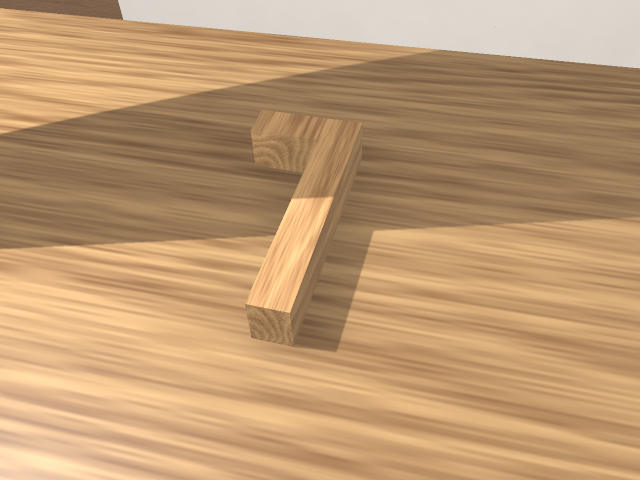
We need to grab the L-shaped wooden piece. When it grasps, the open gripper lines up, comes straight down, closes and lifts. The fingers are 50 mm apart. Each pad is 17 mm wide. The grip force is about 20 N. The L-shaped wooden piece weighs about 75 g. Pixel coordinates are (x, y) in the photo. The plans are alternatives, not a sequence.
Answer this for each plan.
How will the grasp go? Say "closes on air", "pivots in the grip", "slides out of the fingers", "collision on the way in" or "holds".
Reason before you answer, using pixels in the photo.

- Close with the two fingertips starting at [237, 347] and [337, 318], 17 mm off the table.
Way in: clear.
The fingers overlap it by 12 mm from their tips.
They meet a corner or a slope.
That's too steep for friction to hold.
Answer: slides out of the fingers

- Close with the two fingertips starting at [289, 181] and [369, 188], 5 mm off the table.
Way in: clear.
The fingers overlap it by 23 mm from their tips.
Width at the pads: 23 mm
Once gripped, the pads press on it head-on.
Weight: about 75 g
Center of mass: [307, 200], 27 mm horizontally from the middle of where it's gripped
The pads can hold that.
Answer: holds

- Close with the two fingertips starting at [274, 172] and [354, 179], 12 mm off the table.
Way in: clear.
The fingers overlap it by 16 mm from their tips.
Width at the pads: 22 mm
Once gripped, the pads press on it head-on.
Weight: about 75 g
Center of mass: [307, 200], 27 mm horizontally from the middle of where it's gripped
The pads can hold that.
Answer: holds
